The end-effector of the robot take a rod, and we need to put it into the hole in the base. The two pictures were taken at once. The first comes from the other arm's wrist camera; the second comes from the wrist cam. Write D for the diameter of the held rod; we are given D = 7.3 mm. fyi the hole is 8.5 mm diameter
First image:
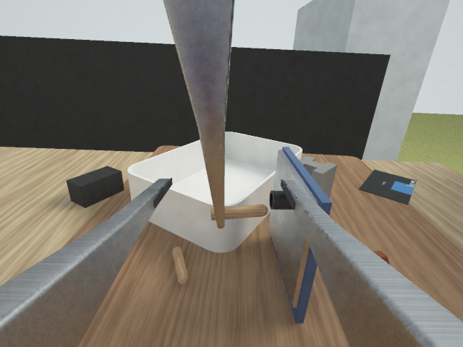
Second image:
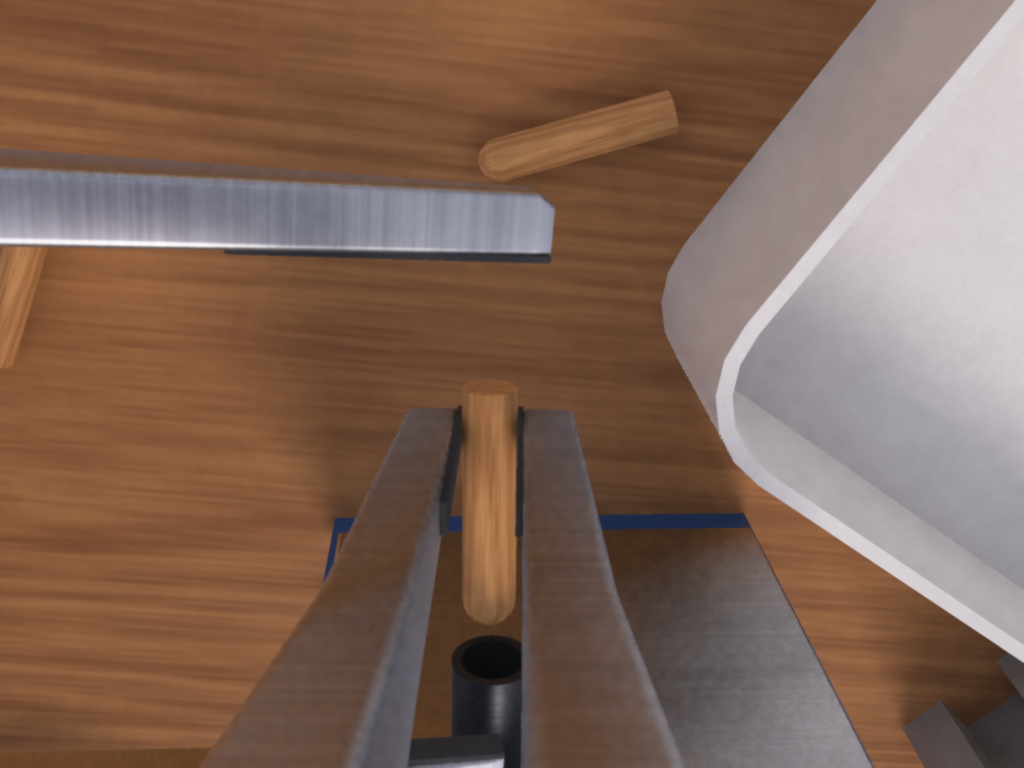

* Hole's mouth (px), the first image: (271, 199)
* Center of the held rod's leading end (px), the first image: (267, 209)
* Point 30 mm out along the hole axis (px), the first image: (220, 199)
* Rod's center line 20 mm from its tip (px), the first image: (234, 212)
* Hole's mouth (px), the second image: (492, 659)
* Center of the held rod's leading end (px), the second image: (488, 621)
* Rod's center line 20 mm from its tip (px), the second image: (489, 487)
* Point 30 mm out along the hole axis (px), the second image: (495, 458)
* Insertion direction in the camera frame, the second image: [-0.02, 0.92, 0.38]
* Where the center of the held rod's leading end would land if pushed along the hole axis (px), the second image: (488, 629)
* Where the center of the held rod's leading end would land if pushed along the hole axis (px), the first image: (270, 210)
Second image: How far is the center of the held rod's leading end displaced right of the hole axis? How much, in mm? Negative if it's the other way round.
-0.6
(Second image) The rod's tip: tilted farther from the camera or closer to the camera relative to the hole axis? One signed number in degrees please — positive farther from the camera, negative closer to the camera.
-6
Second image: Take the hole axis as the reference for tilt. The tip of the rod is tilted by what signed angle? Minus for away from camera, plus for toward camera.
+6°
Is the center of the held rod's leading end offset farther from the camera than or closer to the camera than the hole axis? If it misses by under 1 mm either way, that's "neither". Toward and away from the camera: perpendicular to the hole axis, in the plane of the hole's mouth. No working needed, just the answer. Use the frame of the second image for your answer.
Farther
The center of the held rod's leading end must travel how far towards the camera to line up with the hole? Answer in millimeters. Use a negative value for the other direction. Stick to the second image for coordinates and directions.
+6.8
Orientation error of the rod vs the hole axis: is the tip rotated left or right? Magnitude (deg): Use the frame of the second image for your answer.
0 deg
